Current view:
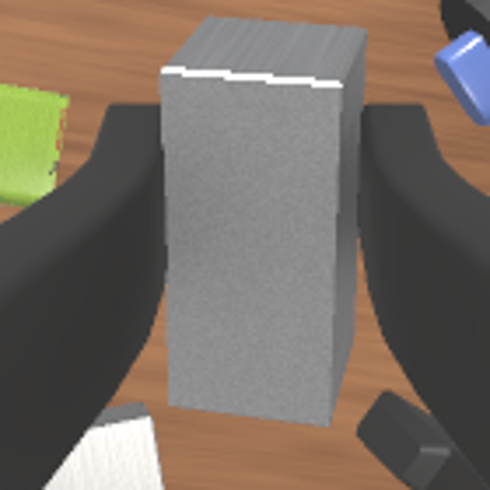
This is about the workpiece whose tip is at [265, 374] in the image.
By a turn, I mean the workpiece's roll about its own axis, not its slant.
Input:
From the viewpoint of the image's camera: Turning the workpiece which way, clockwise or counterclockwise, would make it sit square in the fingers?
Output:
counterclockwise
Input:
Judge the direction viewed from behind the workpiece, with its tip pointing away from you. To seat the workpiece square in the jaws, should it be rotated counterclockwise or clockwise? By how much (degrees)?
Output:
12 deg counterclockwise
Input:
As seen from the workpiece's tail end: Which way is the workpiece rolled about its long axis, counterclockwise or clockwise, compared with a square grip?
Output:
clockwise
